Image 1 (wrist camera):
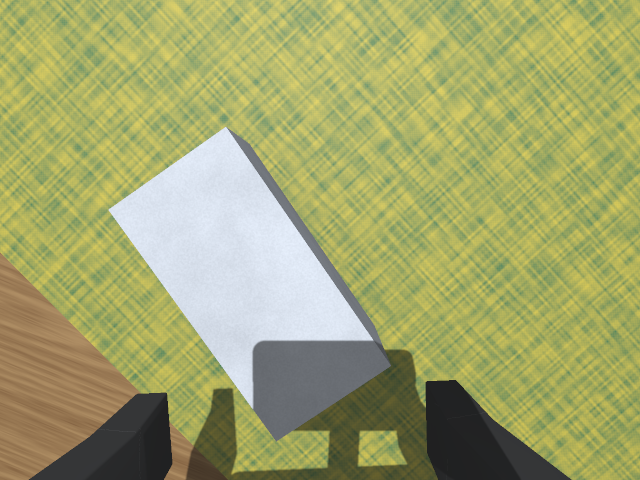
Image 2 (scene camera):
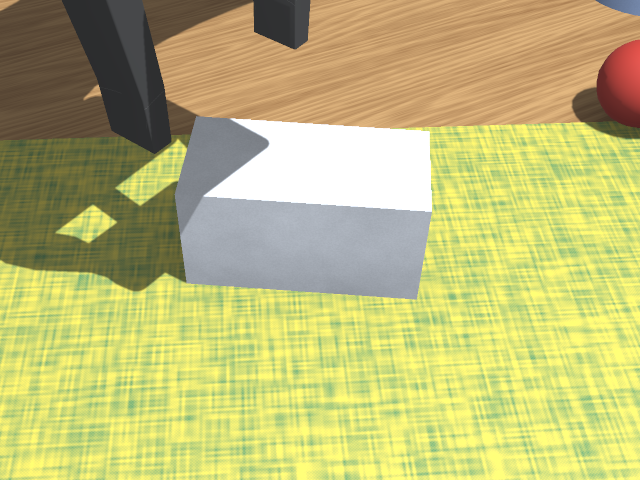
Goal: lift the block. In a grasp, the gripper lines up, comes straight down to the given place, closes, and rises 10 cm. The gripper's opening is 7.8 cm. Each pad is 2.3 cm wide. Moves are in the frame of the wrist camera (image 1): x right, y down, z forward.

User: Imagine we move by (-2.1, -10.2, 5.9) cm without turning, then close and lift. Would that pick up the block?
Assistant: No

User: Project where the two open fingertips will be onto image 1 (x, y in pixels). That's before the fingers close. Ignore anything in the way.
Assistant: (164, 136) and (346, 128)

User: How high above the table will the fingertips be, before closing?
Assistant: 2.5 cm

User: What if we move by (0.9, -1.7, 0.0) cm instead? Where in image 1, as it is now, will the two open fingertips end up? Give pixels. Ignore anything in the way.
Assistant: (200, 371) and (456, 360)

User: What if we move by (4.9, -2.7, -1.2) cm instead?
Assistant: (331, 350) and (610, 338)

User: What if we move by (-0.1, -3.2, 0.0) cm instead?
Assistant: (165, 323) and (421, 312)

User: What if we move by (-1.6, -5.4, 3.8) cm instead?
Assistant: (158, 249) and (361, 240)

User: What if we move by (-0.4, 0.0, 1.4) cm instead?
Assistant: (170, 412) and (404, 402)

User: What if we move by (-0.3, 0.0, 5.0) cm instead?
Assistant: (202, 380) and (392, 372)
